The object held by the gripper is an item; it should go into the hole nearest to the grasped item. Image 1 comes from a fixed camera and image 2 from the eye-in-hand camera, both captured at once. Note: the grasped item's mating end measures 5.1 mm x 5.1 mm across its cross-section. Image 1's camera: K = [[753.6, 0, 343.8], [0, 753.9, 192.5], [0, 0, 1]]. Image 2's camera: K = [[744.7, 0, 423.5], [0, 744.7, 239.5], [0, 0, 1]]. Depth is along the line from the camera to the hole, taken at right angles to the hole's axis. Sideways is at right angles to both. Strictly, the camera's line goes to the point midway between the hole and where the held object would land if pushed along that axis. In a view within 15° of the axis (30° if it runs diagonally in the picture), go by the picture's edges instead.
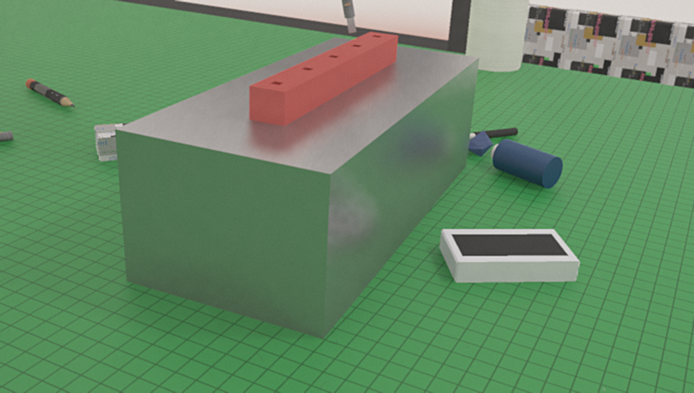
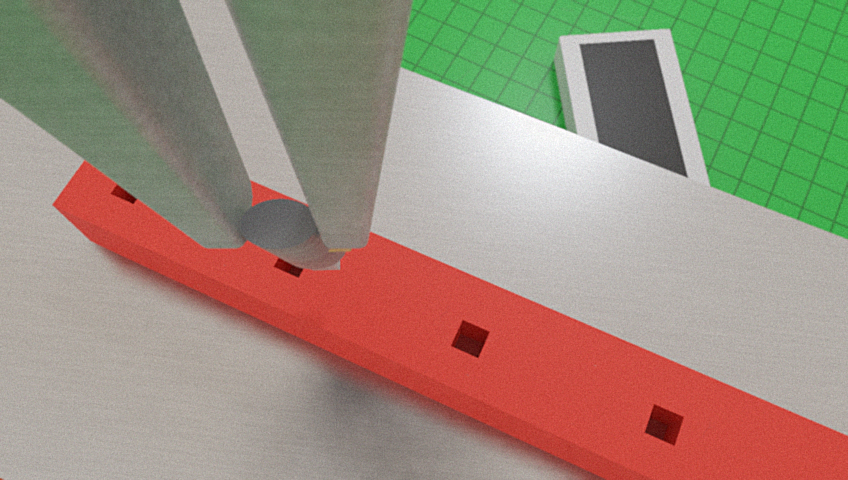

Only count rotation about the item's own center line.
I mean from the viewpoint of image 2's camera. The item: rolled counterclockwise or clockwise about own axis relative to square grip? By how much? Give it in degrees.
0.6° counterclockwise
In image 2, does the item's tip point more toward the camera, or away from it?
Away
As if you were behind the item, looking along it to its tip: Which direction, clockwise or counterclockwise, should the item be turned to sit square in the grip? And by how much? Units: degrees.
0.6° clockwise
